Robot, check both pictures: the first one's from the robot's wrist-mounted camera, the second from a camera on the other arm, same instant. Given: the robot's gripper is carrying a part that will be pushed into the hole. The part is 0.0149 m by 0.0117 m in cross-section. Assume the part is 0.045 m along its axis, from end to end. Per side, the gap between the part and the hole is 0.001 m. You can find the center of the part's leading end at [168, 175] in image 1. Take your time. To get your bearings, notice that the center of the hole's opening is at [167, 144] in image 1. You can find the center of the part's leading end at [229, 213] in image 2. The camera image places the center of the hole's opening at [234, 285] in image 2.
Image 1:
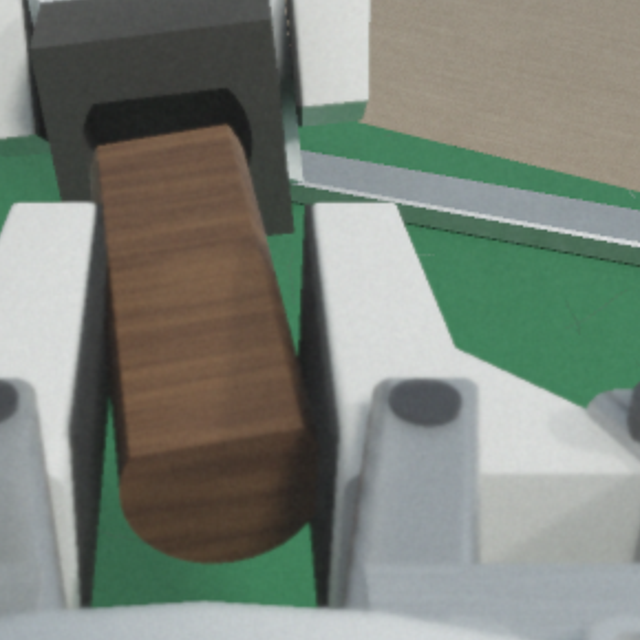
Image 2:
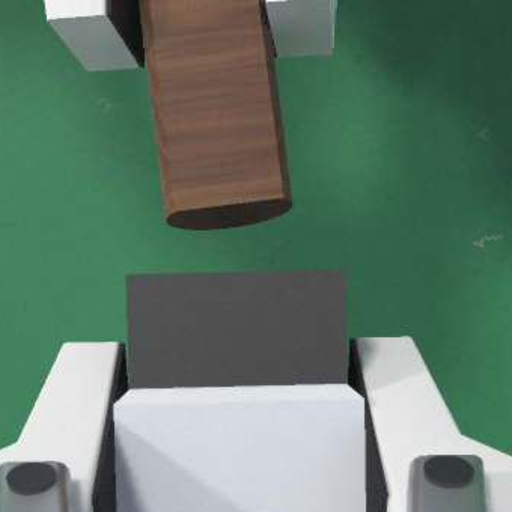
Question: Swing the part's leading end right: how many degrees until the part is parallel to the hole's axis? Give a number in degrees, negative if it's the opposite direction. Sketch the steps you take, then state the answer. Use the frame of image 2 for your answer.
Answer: Leading end at [229, 213]
20 mm back along its center line: [208, 43]
If it were straight, that would be at [225, 38]
The difference has a component of 17.5 px left
At about 8.64 px/mm, that's 17.5 / 8.64 = 2.0 mm
Its tail end leans asin(2.0 / 20) = 6° that way, so its leading end points right
Answer: -6
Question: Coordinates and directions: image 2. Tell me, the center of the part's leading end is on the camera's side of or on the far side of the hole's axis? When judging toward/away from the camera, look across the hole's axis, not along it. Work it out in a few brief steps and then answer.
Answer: Image 2: leading end at [229, 213], hole at [234, 285]
Image 1: leading end at [168, 175], hole at [167, 144]
Let g be the gap along the axis, d the offset away from image 2's camera, and s the offset to the right in image 2
s ≈ -0.4 mm
In image 2 it looks 8.2 mm out along the axis: 0.99 g - 0.12 d = 8.2
In image 1 it looks 2.8 mm out along the axis: 0.44 g + 0.88 d + 0.15 s = 2.8
Solving: g = 8.2 mm, d = -0.8 mm
Answer: Camera's side
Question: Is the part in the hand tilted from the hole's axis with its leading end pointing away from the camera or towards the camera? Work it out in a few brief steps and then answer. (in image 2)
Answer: Leading end at [229, 213]
20 mm back along its center line: [208, 43]
If it were straight, that would be at [225, 38]
The difference has a component of 2.9 px away from the camera
At about 3.15 px/mm, that's 2.9 / 3.15 = 0.9 mm
Its tail end leans asin(0.9 / 20) = 3° that way, so its leading end points towards the camera
Answer: Towards
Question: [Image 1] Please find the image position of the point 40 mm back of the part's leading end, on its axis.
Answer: [215, 442]
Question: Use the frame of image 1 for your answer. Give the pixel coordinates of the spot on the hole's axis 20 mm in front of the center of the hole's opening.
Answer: [162, 245]
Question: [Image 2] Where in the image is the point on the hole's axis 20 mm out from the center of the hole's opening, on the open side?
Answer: [230, 112]
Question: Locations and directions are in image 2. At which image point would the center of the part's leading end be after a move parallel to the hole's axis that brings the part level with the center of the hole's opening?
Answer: [231, 284]
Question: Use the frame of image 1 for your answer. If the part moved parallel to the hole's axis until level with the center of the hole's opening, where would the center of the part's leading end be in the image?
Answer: [169, 136]
